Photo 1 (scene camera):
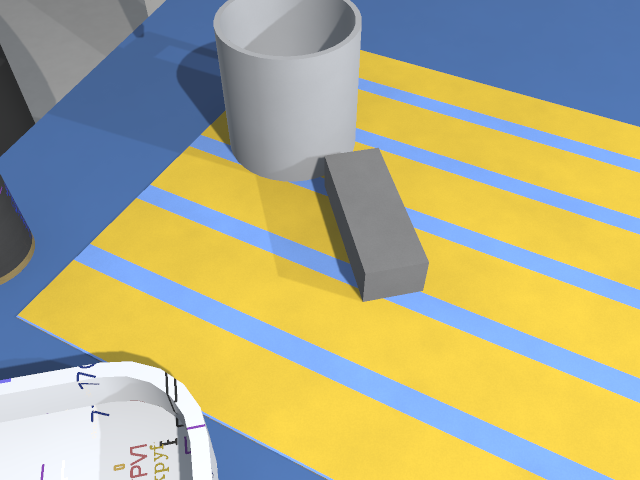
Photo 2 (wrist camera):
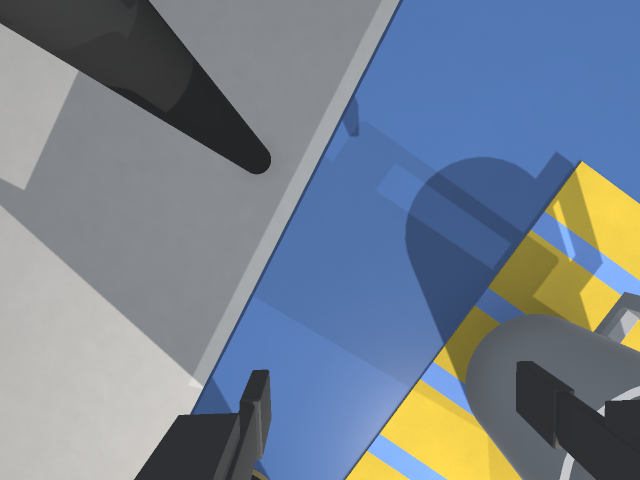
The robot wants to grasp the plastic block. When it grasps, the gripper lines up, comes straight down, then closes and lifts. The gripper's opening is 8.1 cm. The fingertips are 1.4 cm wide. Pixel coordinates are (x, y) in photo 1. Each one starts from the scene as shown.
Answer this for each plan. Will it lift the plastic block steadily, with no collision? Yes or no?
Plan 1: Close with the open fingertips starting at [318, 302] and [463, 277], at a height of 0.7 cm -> Yes
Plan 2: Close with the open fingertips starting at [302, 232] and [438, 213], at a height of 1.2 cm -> Yes
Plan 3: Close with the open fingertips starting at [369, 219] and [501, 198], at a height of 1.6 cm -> No
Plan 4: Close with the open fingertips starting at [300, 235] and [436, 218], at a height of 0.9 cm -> Yes
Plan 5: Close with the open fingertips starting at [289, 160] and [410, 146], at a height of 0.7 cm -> No
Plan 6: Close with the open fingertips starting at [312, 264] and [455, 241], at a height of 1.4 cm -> Yes
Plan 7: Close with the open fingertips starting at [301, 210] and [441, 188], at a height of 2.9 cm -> No
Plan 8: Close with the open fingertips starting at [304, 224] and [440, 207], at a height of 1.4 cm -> Yes
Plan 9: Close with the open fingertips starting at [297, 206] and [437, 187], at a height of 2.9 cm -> No
